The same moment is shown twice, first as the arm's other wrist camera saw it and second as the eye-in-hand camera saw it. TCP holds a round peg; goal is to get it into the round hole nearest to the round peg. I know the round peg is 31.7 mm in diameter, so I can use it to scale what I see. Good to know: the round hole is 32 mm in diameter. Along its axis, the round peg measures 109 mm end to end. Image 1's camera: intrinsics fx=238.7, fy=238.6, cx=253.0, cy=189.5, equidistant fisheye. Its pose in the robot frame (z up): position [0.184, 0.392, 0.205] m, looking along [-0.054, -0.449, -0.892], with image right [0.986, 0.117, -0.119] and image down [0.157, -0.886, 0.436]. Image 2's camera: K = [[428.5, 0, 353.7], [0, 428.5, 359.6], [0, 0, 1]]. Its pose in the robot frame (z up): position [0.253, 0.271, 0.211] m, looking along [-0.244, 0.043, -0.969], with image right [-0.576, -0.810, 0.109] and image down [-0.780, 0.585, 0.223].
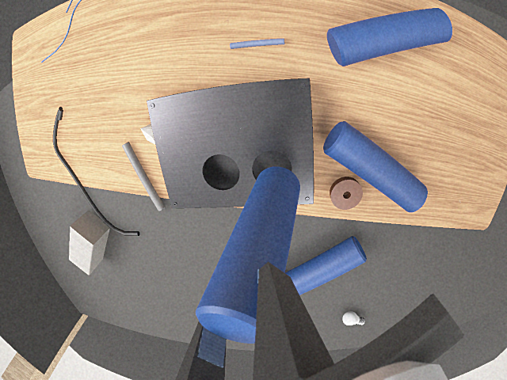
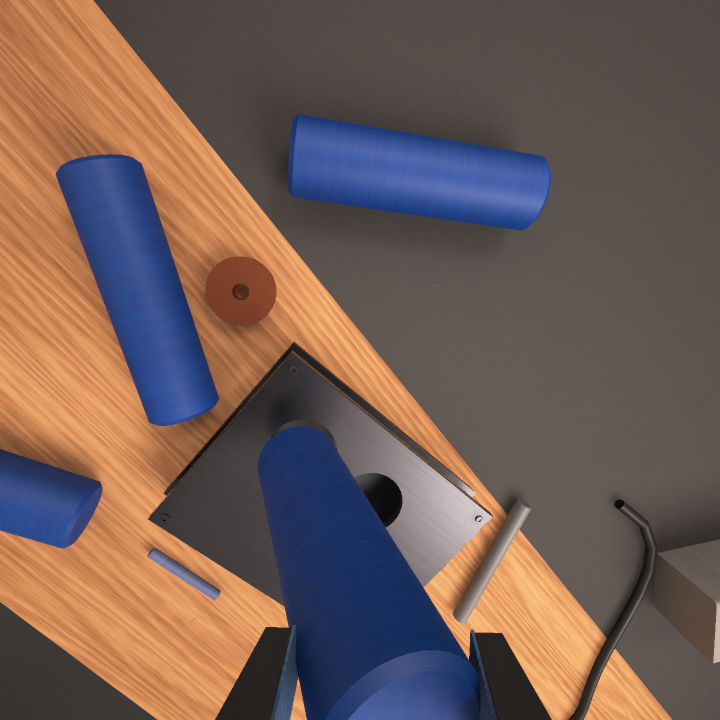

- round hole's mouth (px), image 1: (271, 169)
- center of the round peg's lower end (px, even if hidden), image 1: (278, 184)
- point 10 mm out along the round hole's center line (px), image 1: (271, 174)
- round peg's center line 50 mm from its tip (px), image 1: (263, 232)
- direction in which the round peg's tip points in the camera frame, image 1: [0.25, -0.55, 0.80]
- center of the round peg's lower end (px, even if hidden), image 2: (297, 461)
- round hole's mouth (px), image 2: (302, 452)
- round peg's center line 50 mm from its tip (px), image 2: (326, 534)
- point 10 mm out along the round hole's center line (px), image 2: (302, 462)
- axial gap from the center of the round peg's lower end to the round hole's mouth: 21.6 mm
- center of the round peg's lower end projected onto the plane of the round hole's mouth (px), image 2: (297, 439)
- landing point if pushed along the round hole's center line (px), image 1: (279, 173)
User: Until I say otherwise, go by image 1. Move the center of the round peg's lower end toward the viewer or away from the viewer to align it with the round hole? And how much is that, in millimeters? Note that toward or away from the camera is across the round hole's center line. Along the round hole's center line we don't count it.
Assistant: toward, 2.6 mm
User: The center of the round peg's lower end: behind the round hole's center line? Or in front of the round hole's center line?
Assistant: behind
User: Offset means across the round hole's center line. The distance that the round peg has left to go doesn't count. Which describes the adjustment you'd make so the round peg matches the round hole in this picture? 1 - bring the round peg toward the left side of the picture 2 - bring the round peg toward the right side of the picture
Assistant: 1
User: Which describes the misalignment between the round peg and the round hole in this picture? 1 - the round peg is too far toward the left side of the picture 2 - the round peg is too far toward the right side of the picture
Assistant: 2
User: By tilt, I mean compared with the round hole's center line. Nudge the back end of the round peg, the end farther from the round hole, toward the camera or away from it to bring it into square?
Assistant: Toward the camera
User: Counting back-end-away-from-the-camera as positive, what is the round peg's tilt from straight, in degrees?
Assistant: 8.5 degrees
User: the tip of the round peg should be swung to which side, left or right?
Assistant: left
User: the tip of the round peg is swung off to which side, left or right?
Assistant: right
